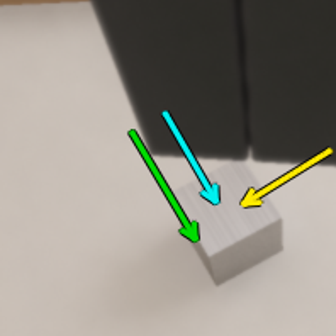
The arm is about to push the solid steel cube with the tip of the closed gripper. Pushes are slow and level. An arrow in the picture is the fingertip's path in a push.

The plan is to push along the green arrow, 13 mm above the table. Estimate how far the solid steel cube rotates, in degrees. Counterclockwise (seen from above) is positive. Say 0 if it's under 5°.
55
